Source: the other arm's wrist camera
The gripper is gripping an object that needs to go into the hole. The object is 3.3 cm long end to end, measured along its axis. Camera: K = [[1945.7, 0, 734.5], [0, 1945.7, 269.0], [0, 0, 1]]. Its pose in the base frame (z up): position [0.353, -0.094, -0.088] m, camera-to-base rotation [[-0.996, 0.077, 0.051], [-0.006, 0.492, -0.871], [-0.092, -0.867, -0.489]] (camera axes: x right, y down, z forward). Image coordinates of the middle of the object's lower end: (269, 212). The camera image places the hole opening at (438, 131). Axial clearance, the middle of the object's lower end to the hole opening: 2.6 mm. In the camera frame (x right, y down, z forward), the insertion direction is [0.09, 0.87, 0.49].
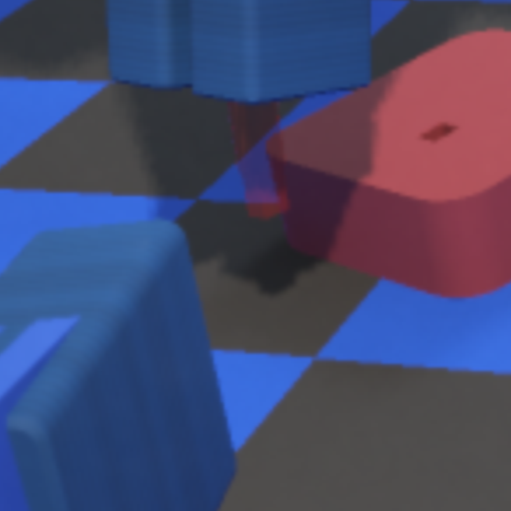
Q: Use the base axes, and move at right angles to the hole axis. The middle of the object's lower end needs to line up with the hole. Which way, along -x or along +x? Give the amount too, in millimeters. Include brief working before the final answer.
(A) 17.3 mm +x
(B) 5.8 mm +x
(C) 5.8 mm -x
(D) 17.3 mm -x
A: Move right ≈ 23.3 mm, along [-0.97, -0.26, 0.00]
Move to the far side ≈ 20.3 mm, along [0.26, -0.97, 0.00]
x: 23.3 × -0.97 + 20.3 × 0.26 = -17.3 mm
So: D

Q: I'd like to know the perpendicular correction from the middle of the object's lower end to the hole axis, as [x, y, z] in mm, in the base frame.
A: [-17.2, -25.6, 0.0]

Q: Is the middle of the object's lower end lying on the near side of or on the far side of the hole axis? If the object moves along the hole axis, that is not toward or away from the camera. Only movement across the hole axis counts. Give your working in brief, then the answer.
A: Bottom at (269, 212), hole at (438, 131)
Gap along the axis ≈ 2.6 mm
Pushed straight in, it lands at (273, 231)
Its miss has a component of 66.1 px to the near side
Scale that way ≈ 3.26 px/mm
Offset = 66.1 / 3.26 = 20.3 mm
So: near side

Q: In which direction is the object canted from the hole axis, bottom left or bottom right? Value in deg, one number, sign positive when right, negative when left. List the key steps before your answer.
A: Bottom at (269, 212)
10 mm back along its center line: (257, 136)
If it were straight, that would be at (251, 140)
The difference has a component of 5.9 px right
At about 8.4 px/mm, that's 5.9 / 8.4 = 0.7 mm
Its tail end leans asin(0.7 / 10) = 4° that way, so its bottom points left
So: -4

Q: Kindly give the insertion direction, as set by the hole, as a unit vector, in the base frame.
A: [0.00, 0.00, -1.00]
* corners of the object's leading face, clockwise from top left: (248, 216), (273, 205), (289, 209), (264, 219)
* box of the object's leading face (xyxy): [248, 205, 289, 219]
